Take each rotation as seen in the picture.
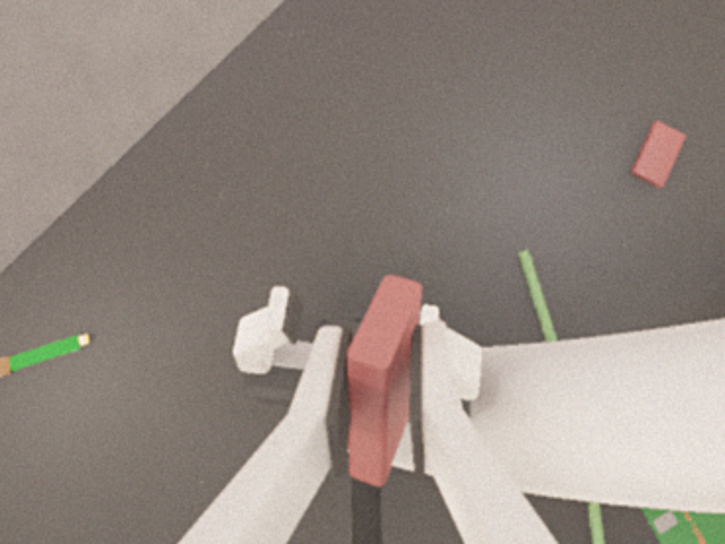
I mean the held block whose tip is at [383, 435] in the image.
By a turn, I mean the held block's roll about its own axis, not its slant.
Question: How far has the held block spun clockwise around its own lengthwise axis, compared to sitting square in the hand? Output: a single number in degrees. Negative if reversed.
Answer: 18.4

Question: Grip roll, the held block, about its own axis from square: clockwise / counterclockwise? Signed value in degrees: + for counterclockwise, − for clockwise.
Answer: -18.4
